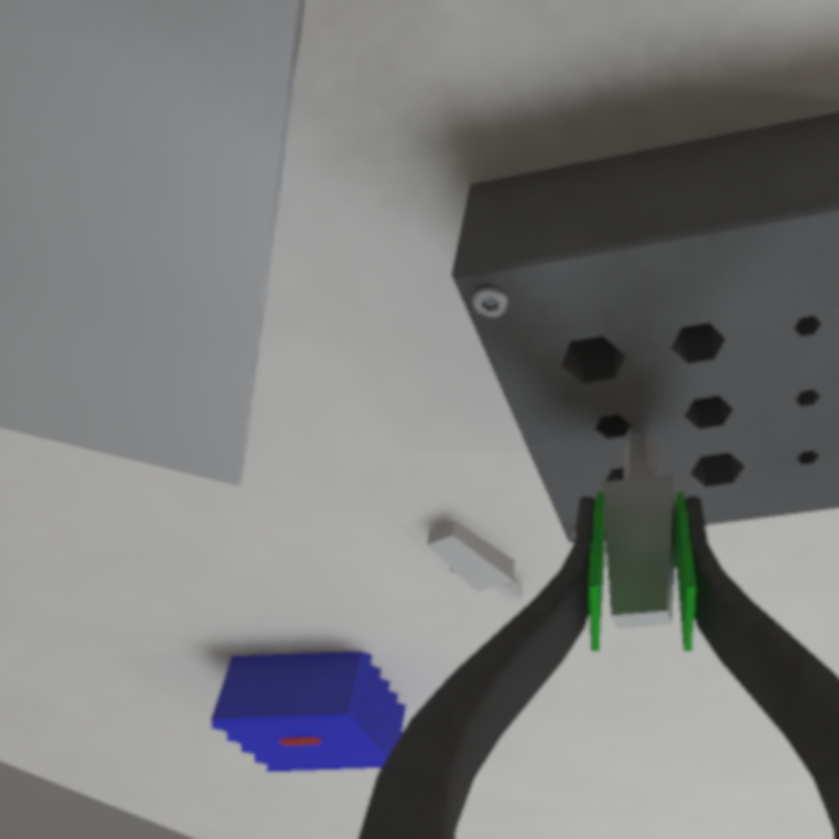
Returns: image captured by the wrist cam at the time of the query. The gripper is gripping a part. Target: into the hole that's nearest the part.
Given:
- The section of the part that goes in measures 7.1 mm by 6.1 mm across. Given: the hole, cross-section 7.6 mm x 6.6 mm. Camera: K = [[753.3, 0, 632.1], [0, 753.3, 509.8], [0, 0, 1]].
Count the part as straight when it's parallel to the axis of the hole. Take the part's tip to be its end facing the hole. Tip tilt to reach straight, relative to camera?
5° away from the camera.

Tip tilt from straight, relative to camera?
5° toward the camera.

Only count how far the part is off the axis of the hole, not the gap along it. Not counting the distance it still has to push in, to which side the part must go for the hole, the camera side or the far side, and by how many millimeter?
To the camera side, 1.1 mm.

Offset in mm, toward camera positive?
-1.1 mm

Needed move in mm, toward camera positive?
1.1 mm

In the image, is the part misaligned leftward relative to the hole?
No
